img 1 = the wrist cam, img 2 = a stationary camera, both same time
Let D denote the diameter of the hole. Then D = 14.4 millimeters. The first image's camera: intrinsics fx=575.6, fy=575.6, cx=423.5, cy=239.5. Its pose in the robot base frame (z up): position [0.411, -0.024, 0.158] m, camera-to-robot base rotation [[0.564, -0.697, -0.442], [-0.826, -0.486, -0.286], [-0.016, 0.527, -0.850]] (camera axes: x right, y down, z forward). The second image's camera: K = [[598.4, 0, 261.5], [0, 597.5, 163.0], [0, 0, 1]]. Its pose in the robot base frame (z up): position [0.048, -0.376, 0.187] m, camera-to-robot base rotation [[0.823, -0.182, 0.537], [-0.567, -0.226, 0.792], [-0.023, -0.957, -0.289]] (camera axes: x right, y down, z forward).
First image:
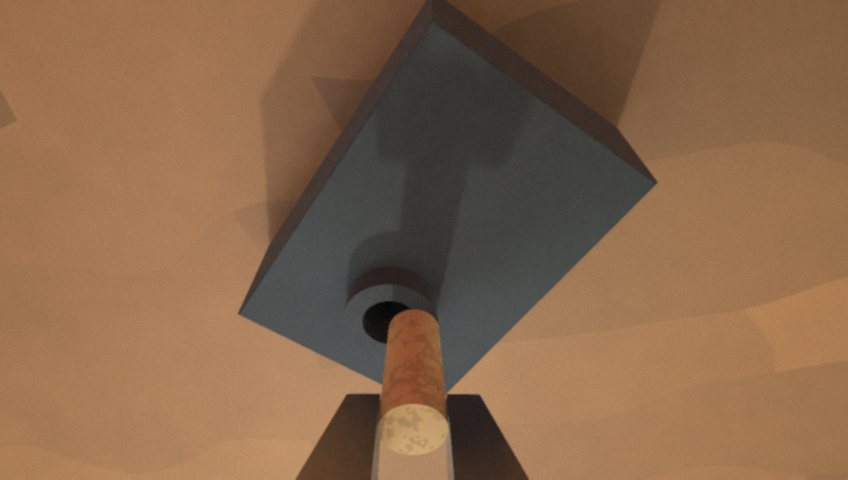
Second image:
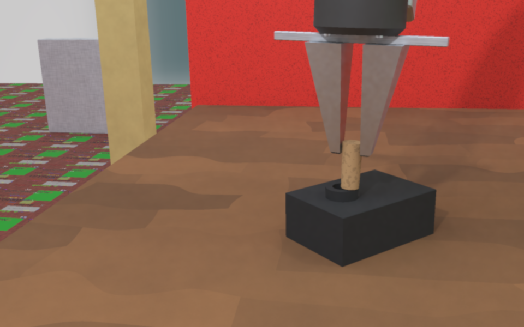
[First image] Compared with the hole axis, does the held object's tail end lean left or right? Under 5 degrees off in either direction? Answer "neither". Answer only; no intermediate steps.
neither
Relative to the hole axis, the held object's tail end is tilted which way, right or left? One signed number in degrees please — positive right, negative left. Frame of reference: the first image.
1
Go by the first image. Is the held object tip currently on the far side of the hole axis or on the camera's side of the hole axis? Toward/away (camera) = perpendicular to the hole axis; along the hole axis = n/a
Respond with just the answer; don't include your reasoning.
Far side
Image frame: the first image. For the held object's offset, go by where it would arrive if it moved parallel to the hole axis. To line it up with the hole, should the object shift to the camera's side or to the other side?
the camera's side
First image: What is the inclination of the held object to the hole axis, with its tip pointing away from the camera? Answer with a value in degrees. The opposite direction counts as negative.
3
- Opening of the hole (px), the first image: x=390, y=323
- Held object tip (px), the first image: x=413, y=329
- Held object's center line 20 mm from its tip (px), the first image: x=413, y=384
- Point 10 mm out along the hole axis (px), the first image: x=387, y=350
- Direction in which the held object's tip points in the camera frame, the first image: [-0.01, -0.48, 0.88]
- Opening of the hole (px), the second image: x=342, y=186
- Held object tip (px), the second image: x=349, y=187
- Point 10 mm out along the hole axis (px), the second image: x=342, y=173
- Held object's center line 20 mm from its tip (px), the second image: x=351, y=160
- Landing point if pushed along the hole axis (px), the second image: x=349, y=188
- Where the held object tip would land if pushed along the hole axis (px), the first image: x=413, y=328
